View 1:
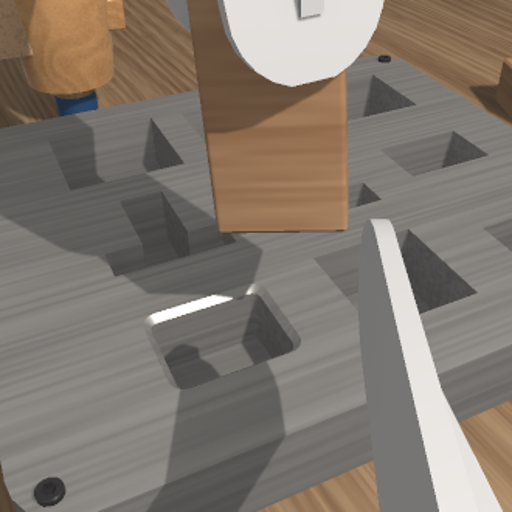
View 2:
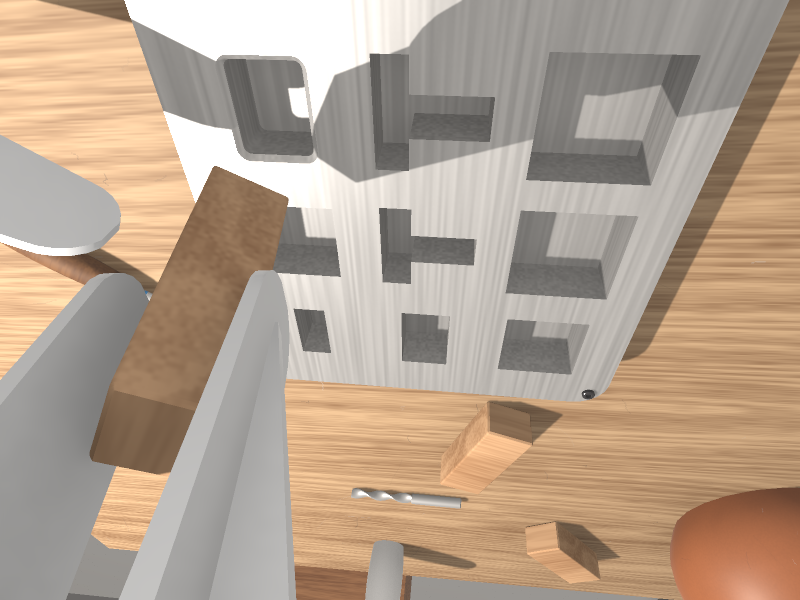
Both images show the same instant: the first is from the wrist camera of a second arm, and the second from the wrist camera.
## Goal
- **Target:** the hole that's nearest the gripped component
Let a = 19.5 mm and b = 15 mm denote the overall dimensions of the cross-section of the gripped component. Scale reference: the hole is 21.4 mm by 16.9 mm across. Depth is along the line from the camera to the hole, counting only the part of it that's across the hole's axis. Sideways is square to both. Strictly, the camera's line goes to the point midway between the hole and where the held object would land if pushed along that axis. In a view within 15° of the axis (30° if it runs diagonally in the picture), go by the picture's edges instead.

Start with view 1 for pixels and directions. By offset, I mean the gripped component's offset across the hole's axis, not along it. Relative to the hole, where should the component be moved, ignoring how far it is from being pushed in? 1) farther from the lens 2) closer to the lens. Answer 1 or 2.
2
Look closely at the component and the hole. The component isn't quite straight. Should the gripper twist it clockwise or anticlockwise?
anticlockwise
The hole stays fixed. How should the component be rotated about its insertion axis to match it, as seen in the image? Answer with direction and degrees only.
counterclockwise 31 degrees
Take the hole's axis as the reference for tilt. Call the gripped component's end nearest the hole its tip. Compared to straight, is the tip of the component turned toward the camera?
Yes
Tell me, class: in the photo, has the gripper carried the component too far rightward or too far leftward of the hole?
It has carried it too far rightward.
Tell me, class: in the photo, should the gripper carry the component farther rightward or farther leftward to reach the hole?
It should carry it farther leftward.
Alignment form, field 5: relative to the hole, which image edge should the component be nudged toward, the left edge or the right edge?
Left edge
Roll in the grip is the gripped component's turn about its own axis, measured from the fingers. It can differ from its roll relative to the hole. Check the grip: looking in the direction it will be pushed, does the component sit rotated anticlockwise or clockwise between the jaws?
It sits rotated clockwise between the jaws.
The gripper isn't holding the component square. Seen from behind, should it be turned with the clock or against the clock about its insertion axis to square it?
It should be turned against the clock.
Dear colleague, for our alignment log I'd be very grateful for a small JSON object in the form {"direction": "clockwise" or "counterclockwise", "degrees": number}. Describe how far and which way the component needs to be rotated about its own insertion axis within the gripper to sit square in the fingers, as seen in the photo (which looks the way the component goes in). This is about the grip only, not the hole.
{"direction": "counterclockwise", "degrees": 31}
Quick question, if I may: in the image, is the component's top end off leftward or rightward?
It is off 3° leftward.
